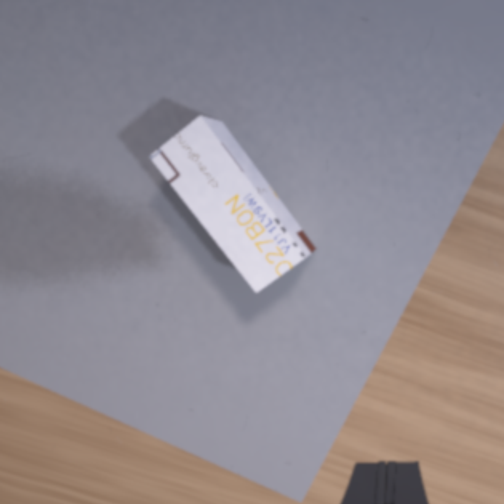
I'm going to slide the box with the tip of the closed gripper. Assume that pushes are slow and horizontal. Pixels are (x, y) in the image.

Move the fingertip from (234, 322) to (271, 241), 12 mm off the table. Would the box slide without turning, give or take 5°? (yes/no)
no
